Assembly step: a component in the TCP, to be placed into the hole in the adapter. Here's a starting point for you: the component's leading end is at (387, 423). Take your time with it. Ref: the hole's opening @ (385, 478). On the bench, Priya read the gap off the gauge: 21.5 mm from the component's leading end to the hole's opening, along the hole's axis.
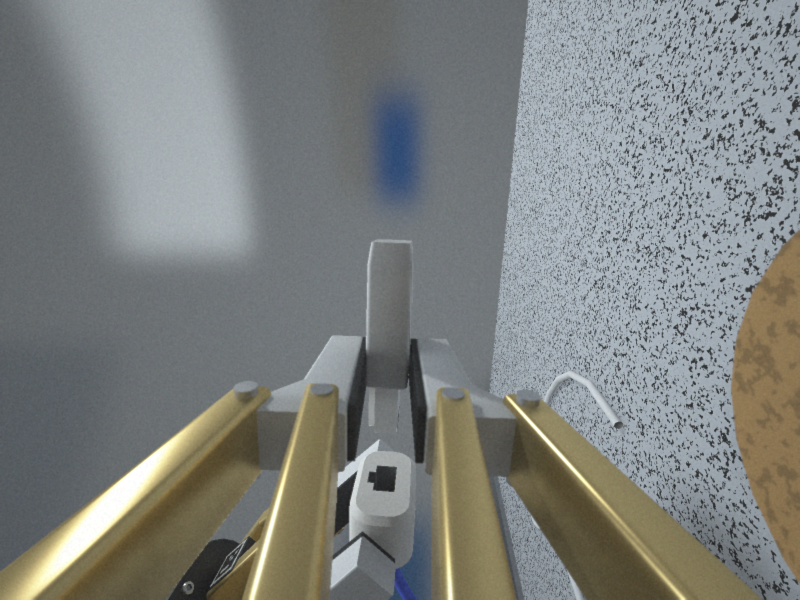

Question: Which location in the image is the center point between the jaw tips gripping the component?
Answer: (388, 357)
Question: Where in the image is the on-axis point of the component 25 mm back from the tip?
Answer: (389, 345)
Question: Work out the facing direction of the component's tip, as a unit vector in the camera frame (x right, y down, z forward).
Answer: [-0.03, 0.98, 0.20]
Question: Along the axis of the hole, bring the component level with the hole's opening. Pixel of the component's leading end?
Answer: (385, 483)
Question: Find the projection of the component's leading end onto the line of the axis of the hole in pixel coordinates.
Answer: (387, 419)
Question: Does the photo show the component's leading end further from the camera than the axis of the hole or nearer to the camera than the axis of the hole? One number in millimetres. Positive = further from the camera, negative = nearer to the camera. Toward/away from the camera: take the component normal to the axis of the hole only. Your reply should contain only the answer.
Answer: -2.3
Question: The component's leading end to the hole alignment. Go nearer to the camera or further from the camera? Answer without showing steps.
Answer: Further
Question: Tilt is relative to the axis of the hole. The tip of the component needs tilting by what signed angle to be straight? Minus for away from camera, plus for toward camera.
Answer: -3°
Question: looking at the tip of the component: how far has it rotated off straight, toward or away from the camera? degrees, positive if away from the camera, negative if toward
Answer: -3°
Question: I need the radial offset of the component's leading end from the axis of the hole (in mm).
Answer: 2.3
